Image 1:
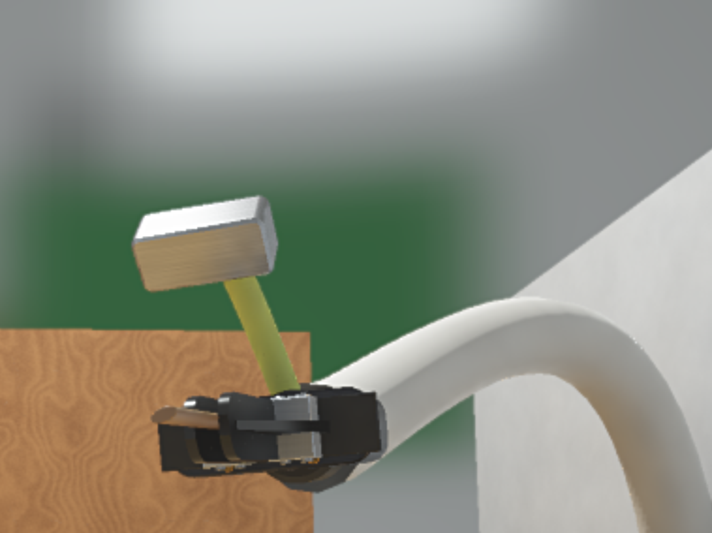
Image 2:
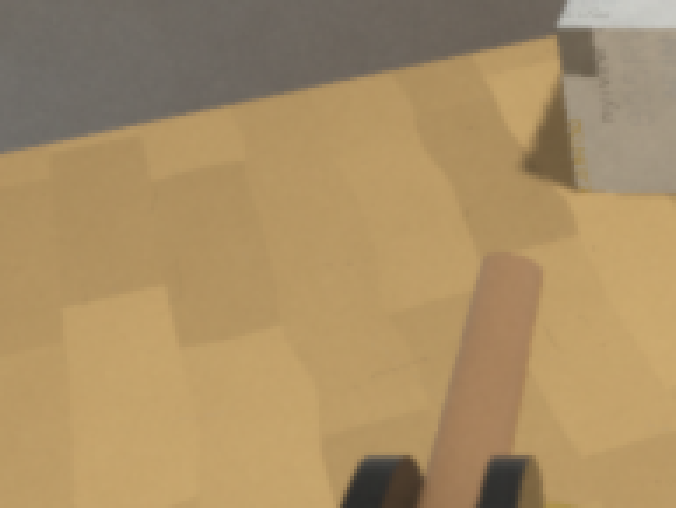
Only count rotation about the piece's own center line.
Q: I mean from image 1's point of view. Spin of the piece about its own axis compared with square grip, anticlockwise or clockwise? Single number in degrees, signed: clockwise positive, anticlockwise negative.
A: -14
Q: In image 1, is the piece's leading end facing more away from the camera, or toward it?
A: toward
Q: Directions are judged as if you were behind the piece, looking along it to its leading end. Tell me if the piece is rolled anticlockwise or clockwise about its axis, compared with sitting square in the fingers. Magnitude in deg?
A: clockwise, 14°
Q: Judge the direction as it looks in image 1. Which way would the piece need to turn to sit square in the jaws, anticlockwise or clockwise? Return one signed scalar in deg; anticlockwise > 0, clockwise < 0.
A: -14
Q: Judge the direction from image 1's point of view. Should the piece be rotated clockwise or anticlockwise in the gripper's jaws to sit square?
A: clockwise
